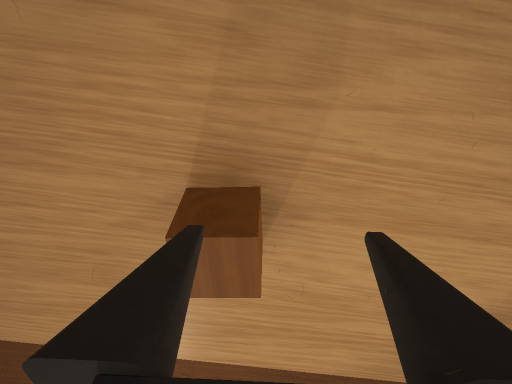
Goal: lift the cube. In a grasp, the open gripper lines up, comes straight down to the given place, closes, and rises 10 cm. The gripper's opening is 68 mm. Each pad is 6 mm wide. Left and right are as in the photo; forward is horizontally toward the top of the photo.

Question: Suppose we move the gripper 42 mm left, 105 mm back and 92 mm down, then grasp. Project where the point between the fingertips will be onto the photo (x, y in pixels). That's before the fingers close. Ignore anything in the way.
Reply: [225, 253]

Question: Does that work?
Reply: Yes.
